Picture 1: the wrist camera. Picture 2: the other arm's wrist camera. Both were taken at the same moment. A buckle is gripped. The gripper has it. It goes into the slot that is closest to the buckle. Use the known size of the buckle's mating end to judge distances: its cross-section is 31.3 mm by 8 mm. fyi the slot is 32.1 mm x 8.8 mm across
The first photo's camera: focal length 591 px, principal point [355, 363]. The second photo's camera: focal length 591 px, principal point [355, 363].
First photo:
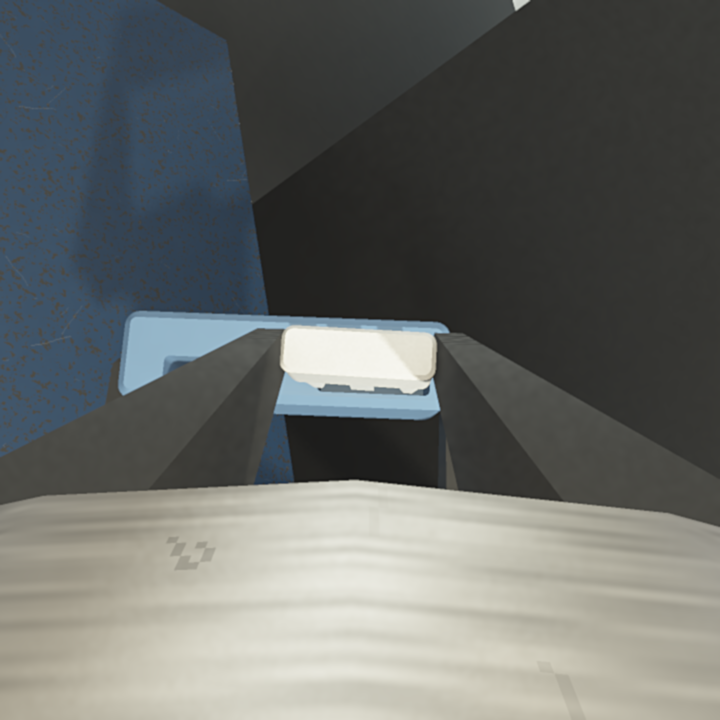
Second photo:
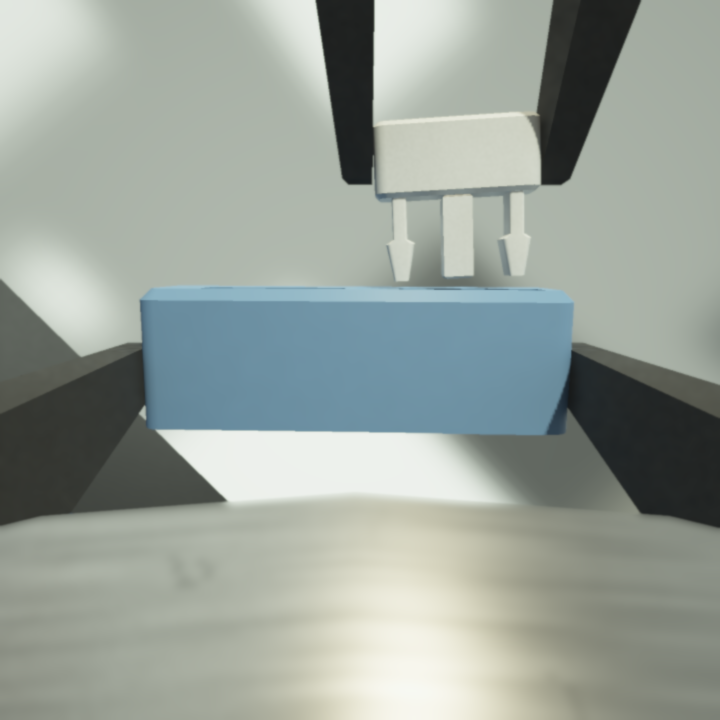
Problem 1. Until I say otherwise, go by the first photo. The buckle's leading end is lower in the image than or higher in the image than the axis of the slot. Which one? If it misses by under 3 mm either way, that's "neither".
neither
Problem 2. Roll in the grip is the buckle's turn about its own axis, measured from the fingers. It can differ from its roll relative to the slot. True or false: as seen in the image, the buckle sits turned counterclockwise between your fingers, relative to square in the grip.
False
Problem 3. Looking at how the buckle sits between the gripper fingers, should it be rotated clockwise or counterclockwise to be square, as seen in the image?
Counterclockwise
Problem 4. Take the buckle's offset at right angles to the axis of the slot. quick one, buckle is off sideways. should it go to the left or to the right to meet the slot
to the right
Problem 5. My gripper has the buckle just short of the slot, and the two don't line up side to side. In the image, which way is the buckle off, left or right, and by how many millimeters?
Left, 3 mm
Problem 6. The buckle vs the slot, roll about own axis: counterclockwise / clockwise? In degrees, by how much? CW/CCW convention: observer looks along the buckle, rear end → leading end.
2 degrees clockwise
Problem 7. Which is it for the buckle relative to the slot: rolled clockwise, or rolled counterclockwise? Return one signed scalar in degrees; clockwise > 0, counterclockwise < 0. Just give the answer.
+2
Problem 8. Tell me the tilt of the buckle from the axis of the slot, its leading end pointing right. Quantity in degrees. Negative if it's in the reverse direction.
+3
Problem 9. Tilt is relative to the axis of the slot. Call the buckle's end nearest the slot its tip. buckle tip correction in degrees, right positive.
-3
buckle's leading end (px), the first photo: [363, 376]
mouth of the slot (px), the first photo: [373, 378]
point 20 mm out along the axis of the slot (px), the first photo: [375, 365]
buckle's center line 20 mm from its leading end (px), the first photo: [360, 362]
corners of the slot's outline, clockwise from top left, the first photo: [318, 361], [430, 365], [429, 396], [316, 391]
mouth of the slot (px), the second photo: [469, 289]
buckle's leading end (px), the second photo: [457, 277]
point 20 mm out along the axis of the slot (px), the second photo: [473, 197]
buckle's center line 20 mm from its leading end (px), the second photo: [455, 186]
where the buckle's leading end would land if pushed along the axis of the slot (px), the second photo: [456, 289]
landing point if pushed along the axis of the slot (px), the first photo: [363, 377]
